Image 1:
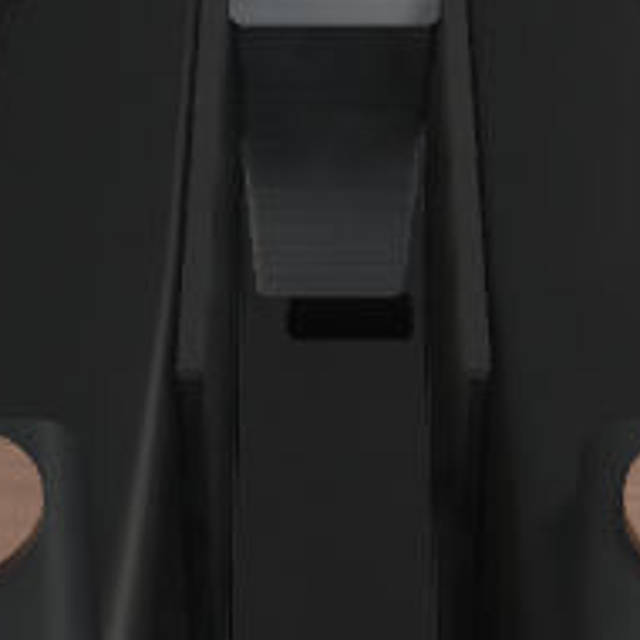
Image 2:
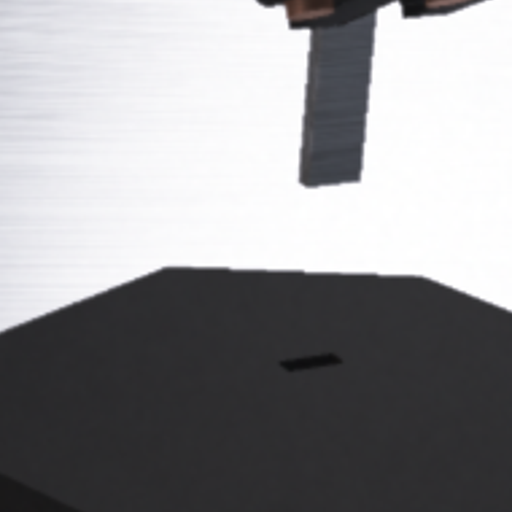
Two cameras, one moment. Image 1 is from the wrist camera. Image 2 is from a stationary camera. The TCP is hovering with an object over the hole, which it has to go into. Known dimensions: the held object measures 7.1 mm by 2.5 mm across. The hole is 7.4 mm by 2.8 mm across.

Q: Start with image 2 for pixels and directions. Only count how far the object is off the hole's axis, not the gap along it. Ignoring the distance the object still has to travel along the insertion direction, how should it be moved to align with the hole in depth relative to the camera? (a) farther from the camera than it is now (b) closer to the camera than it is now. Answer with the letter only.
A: a
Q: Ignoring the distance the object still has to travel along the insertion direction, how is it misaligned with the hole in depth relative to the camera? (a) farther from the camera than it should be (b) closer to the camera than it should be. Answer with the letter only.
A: b
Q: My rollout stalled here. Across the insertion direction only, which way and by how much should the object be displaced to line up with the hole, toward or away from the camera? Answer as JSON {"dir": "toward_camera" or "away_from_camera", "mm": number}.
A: {"dir": "away_from_camera", "mm": 2.7}
